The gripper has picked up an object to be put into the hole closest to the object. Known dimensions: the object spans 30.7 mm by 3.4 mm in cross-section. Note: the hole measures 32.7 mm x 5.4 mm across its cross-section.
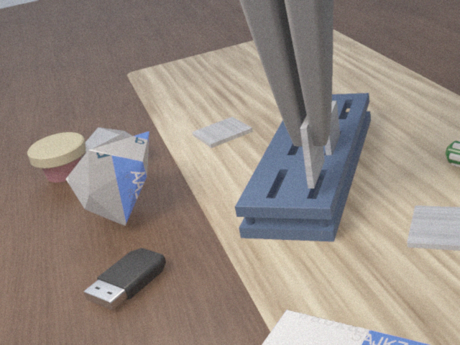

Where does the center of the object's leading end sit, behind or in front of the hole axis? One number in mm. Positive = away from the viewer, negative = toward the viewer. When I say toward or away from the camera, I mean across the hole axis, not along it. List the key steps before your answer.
Bottom at (316, 174), hole at (317, 183)
Gap along the axis ≈ 6.4 mm
Pushed straight in, it lands at (317, 184)
Its miss has a component of 0.8 px toward the viewer
Scale that way ≈ 0.88 px/mm
Offset = 0.8 / 0.88 = 0.9 mm
Answer: -0.9
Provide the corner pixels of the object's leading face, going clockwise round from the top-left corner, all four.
(319, 161), (324, 161), (314, 188), (308, 188)
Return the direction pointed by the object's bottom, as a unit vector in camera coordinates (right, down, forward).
[0.17, 0.87, 0.46]
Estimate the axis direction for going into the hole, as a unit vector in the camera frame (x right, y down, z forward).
[0.17, 0.87, 0.46]
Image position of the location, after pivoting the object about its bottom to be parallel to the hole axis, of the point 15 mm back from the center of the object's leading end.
(313, 150)
